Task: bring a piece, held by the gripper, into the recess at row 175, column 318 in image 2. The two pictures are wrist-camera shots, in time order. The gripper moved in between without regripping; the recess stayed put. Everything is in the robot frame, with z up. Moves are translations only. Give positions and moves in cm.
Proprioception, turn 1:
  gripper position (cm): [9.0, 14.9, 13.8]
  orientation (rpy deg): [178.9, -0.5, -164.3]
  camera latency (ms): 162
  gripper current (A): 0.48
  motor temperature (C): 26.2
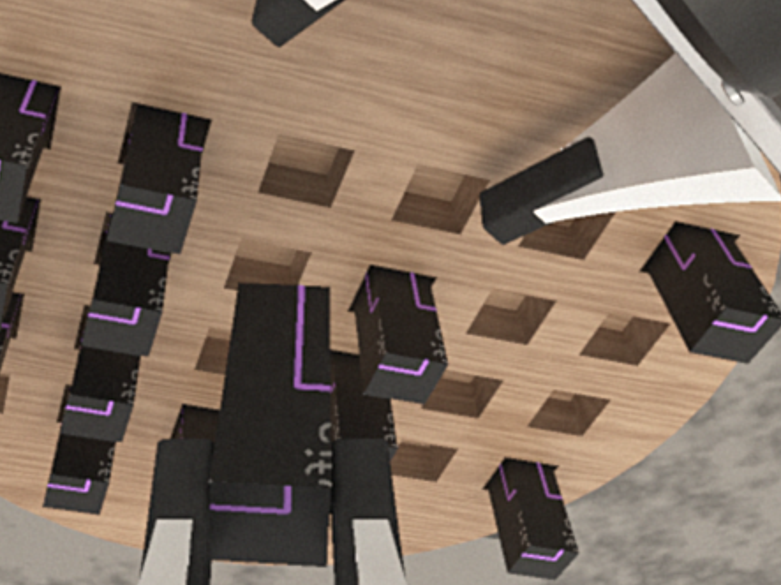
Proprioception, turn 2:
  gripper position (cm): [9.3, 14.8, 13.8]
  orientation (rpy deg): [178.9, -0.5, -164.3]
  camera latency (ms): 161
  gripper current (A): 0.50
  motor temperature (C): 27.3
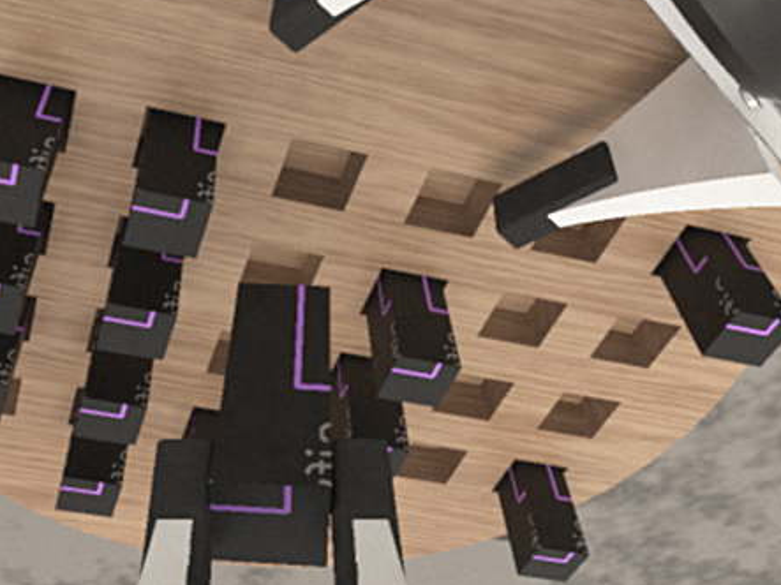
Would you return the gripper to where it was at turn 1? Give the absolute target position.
[9.0, 14.9, 13.8]

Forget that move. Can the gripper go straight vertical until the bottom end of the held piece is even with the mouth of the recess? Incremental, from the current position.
[0.0, 0.0, -5.8]

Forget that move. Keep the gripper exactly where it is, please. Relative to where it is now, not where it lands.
[0.0, 0.0, 0.0]
